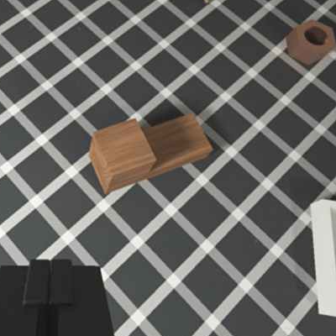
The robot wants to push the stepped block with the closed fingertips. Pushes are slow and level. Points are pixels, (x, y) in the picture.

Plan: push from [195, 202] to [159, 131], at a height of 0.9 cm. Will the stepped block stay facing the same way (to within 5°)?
No
